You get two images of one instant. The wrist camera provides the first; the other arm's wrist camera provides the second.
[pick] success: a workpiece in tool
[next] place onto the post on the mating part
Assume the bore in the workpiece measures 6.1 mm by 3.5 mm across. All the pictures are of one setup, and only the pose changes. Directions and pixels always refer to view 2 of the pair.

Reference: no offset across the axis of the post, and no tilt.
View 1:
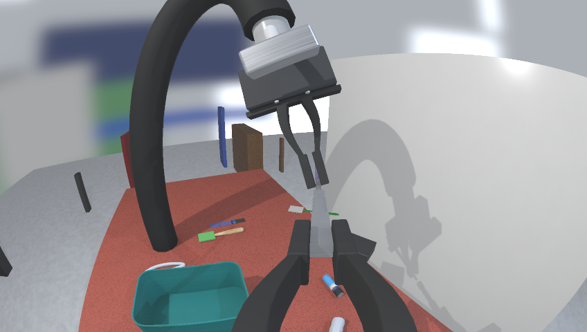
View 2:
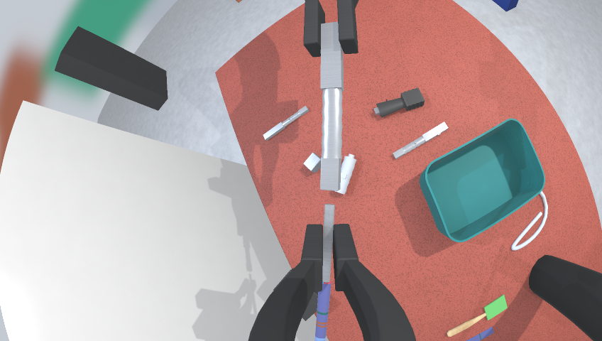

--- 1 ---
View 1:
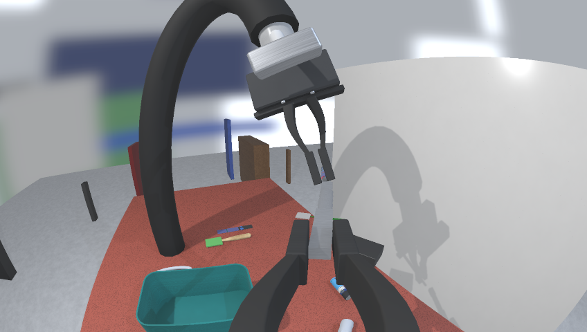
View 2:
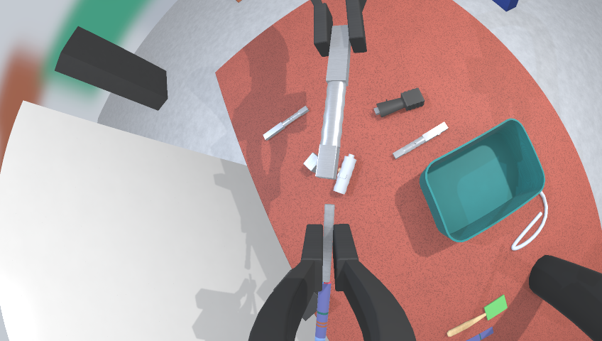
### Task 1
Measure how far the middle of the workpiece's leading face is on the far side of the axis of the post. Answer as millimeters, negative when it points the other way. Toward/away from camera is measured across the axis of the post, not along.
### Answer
-3

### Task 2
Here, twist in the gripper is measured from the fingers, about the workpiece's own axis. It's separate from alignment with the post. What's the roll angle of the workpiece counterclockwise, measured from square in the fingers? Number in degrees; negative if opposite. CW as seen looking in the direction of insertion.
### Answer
0

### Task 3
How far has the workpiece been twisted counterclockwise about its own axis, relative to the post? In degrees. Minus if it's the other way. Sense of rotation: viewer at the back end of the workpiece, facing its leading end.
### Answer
-1

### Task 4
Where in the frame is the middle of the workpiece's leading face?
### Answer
(325, 178)

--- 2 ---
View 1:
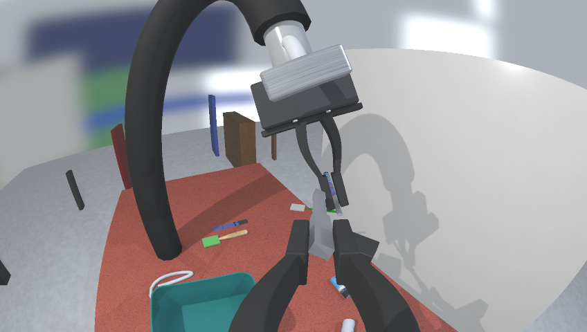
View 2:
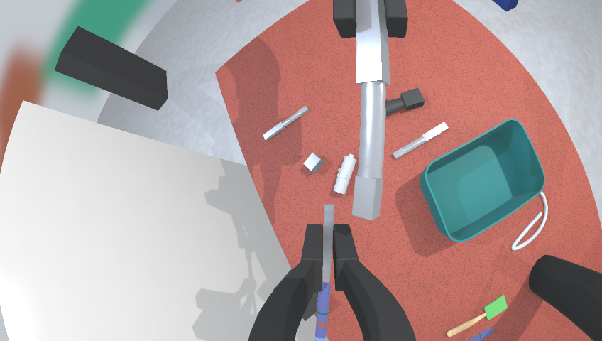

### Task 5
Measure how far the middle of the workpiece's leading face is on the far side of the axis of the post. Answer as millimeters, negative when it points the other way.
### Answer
-26

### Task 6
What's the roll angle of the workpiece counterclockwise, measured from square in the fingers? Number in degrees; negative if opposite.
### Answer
-27

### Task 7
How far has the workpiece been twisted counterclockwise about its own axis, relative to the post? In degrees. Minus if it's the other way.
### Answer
-27

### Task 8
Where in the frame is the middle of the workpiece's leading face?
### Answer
(365, 216)
